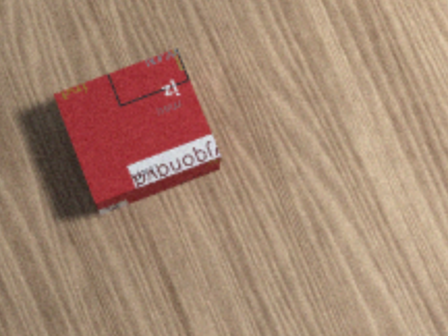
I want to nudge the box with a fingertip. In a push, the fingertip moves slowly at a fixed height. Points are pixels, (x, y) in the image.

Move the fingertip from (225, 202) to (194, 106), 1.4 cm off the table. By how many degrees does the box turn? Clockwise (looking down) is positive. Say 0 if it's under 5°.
-41
